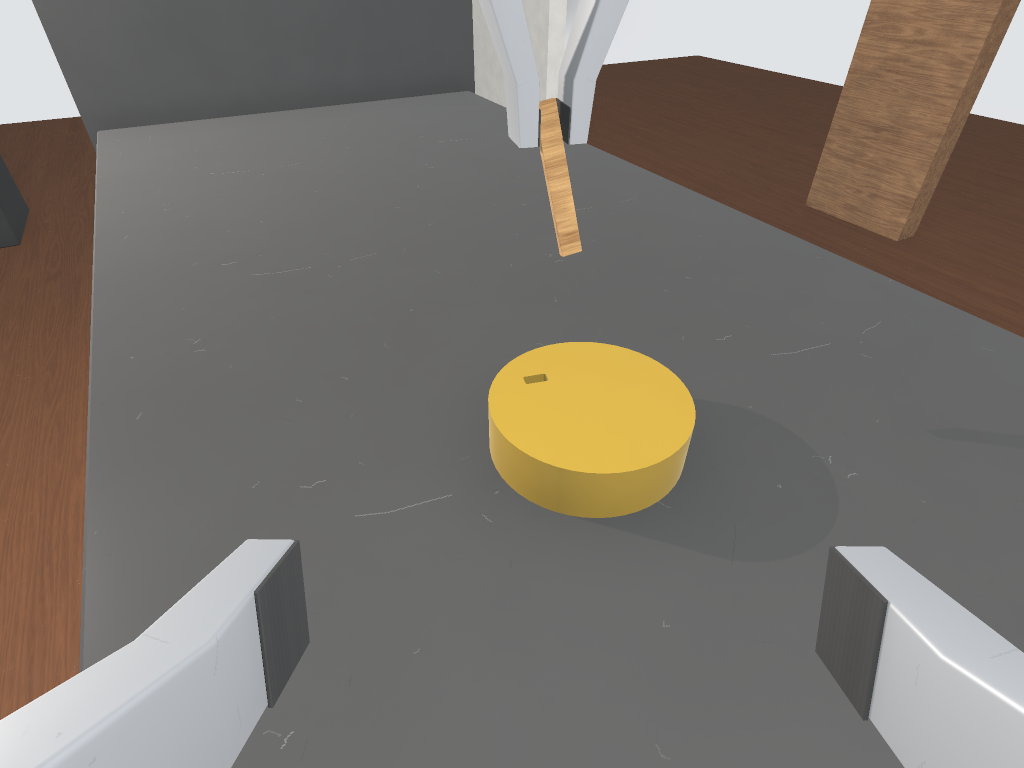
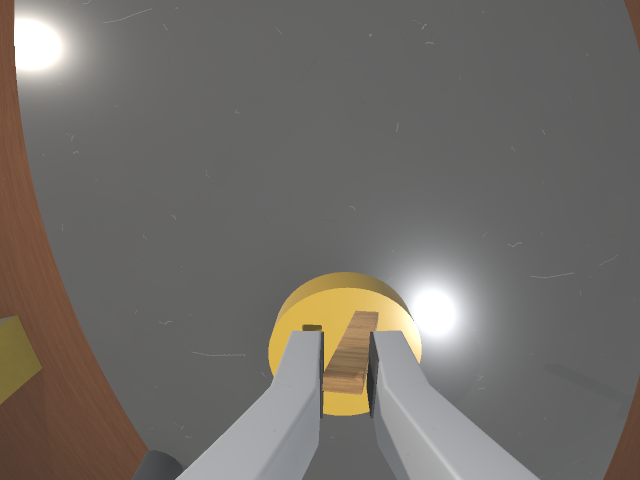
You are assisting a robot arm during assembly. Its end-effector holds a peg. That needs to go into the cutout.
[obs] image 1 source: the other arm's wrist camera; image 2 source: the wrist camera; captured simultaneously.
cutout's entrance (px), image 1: [535, 378]
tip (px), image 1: [571, 253]
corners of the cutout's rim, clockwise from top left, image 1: [522, 377], [545, 373], [548, 380], [525, 384]
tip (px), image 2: [366, 316]
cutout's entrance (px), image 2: [312, 329]
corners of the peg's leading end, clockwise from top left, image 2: [355, 310], [378, 311], [378, 321], [354, 320]
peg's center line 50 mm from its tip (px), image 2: [352, 356]
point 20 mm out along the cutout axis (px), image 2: [310, 345]
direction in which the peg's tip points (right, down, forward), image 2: [0.21, -0.04, 0.98]
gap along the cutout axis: 49 mm
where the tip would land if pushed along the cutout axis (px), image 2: [358, 278]
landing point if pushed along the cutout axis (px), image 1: [565, 336]
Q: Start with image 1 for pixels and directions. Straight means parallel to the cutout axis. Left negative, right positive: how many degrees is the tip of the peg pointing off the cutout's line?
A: 13.8°
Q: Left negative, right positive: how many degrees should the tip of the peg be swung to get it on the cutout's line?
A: -13.8°
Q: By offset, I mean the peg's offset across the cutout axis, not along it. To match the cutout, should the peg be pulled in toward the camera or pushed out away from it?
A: Pulled in
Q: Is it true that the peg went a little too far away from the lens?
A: Yes
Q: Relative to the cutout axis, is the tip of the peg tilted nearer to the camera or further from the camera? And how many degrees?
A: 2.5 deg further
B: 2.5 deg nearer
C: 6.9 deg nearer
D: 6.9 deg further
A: C
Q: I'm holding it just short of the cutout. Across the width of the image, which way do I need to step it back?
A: To the left.
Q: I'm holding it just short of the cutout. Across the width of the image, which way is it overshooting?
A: To the right.
